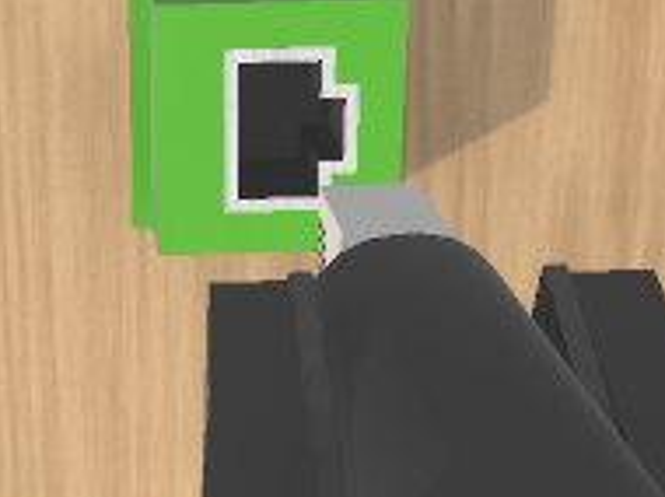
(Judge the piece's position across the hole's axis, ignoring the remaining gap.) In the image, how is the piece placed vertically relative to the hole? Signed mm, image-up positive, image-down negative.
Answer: -1.1 mm
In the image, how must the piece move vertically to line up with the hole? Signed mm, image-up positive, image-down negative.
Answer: +1.1 mm
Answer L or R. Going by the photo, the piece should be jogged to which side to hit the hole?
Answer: L
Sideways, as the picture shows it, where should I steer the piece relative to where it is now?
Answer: Further left
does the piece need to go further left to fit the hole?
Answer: yes
